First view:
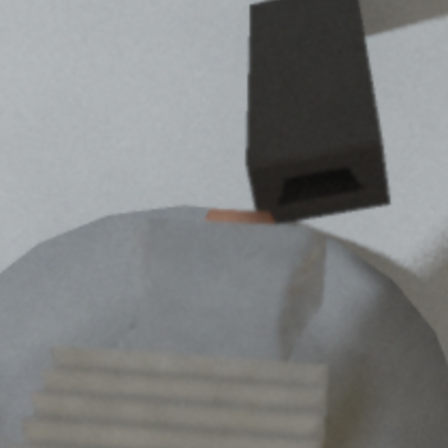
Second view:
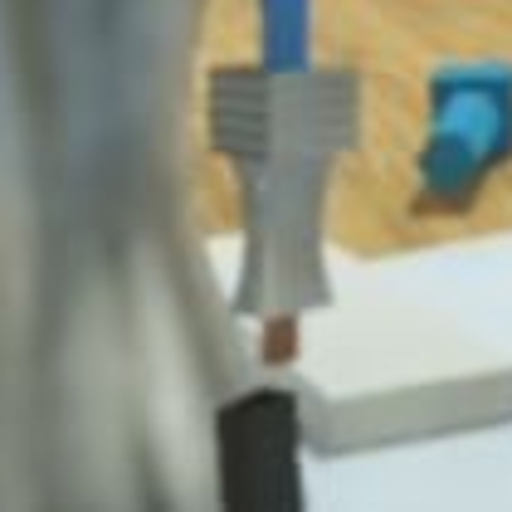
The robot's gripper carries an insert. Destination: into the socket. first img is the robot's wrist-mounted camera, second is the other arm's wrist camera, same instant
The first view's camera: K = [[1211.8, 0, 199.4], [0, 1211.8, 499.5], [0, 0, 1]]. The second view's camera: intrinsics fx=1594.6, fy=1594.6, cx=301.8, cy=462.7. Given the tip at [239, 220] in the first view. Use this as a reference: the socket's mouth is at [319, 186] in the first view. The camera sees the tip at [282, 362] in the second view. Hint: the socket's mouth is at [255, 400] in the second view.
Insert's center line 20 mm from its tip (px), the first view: [211, 344]
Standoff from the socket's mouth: 4 mm

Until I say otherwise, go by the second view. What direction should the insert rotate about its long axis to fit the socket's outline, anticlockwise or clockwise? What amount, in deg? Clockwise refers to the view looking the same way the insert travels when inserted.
12 degrees anticlockwise

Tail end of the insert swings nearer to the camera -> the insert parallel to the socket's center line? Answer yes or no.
Yes

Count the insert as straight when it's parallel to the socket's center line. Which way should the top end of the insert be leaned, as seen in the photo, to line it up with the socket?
Left
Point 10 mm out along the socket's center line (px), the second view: [251, 337]
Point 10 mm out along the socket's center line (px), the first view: [322, 240]
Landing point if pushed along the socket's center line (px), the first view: [240, 200]
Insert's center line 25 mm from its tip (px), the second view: [283, 198]
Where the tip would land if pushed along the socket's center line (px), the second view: [283, 385]

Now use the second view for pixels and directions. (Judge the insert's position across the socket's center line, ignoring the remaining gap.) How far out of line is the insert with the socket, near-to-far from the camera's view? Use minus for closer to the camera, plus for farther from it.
+6 mm

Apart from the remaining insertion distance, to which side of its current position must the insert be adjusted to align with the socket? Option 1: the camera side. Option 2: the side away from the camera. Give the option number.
1
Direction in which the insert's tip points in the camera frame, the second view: [-0.01, 0.95, 0.32]

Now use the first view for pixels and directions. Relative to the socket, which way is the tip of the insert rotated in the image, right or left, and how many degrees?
Right, 5 degrees

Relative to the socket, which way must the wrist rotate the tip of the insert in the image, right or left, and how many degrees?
Left, 5 degrees

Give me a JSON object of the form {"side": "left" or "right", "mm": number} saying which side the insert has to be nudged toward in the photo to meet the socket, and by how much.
{"side": "right", "mm": 7}

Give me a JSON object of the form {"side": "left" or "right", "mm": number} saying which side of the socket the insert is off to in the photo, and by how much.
{"side": "left", "mm": 7}
